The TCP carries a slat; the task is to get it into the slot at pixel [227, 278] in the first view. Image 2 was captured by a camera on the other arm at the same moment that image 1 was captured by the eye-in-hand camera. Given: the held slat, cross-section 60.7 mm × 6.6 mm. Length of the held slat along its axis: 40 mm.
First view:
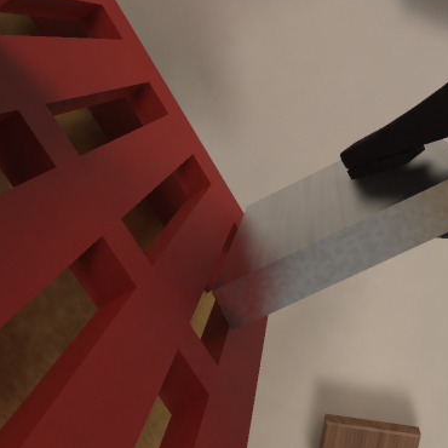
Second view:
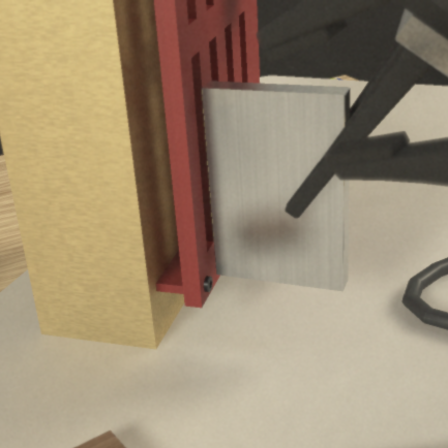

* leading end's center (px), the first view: [241, 256]
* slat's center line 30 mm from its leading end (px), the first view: [393, 182]
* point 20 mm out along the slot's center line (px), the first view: [330, 221]
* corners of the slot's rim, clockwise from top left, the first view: [234, 221], [251, 250], [217, 366], [189, 323]
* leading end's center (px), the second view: [213, 182]
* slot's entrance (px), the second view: [203, 156]
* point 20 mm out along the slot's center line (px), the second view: [269, 160]
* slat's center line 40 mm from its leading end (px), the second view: [345, 194]
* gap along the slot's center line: 2.2 mm
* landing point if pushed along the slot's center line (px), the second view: [206, 182]
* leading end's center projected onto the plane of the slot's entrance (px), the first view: [230, 261]

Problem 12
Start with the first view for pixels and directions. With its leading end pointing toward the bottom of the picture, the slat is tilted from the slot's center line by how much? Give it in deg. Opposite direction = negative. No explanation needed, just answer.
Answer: -4

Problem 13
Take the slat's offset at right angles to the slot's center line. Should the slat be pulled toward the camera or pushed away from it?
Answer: pulled

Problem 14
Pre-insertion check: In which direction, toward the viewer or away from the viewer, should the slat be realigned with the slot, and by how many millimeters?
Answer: Toward the viewer, 8.2 mm

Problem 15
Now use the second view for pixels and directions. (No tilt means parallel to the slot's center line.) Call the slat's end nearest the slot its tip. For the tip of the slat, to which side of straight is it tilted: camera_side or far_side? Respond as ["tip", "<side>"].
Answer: ["tip", "far_side"]

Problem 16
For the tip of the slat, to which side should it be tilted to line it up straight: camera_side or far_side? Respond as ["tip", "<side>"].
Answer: ["tip", "camera_side"]

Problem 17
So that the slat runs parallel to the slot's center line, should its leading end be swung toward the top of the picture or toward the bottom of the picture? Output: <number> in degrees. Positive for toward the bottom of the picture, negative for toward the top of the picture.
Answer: 1
